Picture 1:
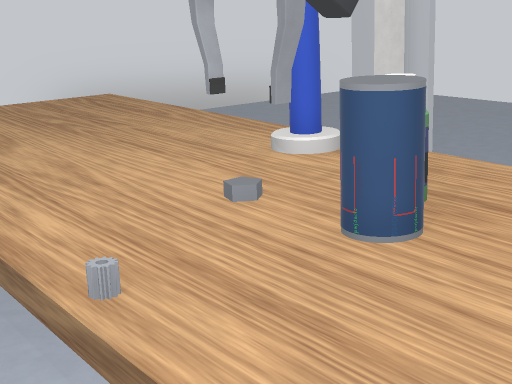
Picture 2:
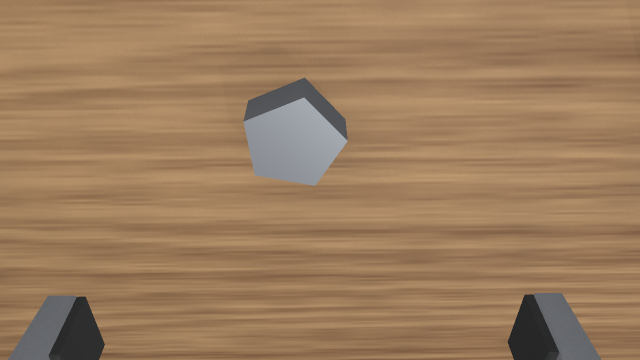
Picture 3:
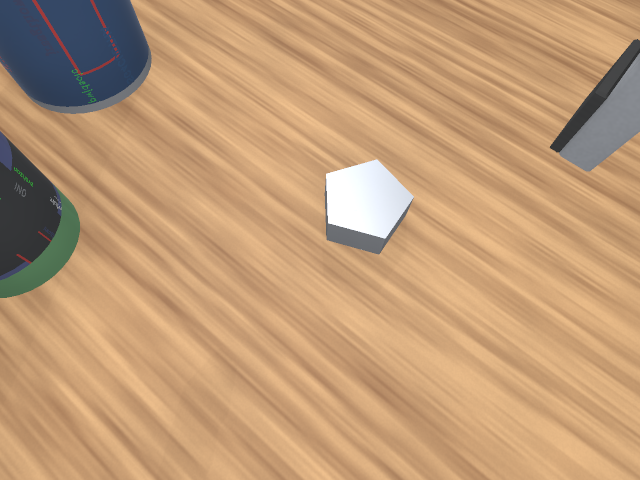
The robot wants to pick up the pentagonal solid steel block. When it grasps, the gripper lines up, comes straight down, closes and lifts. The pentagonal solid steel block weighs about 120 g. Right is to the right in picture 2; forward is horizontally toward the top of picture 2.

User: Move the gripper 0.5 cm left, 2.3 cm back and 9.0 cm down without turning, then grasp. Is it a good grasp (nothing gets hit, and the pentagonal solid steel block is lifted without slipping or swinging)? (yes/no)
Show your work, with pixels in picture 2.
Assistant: Open fingertips: (175, 174) and (417, 173)
Their height above the table: 0.7 cm
Way in: clear.
The fingers overlap it by 0.9 cm from their tips.
Width at the pads: 2.6 cm
Once gripped, the pads press on it about 20° from head-on.
Weight: about 120 g
Center of mass: (293, 134), 1.5 cm horizontally from the middle of where it's gripped
The pads can hold that.
Answer: yes

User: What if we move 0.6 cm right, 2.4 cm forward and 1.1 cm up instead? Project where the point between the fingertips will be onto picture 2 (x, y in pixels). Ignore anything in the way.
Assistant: (336, 283)

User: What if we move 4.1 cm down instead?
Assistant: (308, 207)

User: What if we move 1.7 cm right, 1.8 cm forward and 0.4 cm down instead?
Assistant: (382, 250)

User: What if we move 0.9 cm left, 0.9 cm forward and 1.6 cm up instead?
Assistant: (259, 356)

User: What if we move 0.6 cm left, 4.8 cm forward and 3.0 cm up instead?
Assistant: (248, 271)
